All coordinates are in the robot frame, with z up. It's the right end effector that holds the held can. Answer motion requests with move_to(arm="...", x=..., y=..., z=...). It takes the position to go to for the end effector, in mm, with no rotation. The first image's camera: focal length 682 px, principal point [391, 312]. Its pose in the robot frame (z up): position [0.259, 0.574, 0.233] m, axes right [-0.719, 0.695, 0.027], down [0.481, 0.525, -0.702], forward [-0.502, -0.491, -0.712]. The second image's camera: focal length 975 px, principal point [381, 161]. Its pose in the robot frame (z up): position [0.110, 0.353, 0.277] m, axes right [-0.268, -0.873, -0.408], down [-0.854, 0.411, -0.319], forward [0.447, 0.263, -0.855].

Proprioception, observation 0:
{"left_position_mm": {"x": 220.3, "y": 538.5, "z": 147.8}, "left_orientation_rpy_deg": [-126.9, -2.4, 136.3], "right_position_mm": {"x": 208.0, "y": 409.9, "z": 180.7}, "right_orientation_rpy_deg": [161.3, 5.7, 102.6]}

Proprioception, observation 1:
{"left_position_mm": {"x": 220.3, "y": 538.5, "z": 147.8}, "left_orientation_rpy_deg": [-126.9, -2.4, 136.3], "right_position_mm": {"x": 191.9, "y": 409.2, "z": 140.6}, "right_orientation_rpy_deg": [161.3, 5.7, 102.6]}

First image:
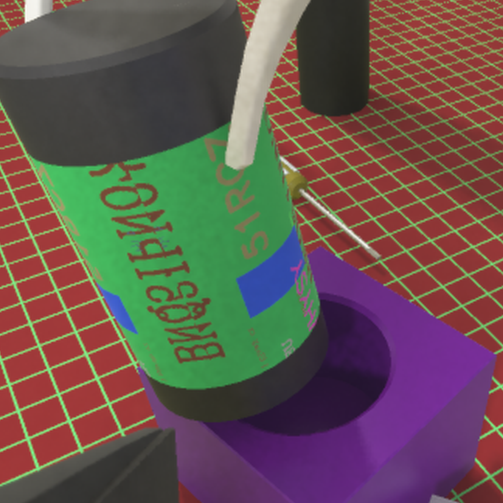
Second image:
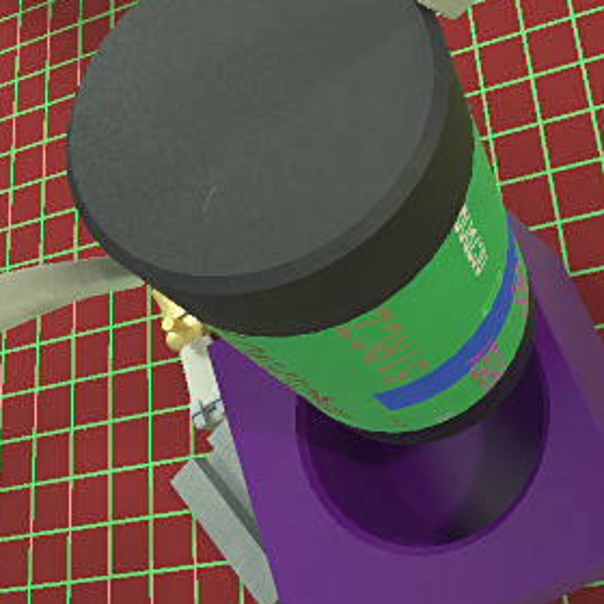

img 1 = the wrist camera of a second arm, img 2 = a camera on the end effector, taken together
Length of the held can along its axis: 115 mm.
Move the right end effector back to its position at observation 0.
move_to(arm="right", x=208.0, y=409.9, z=180.7)
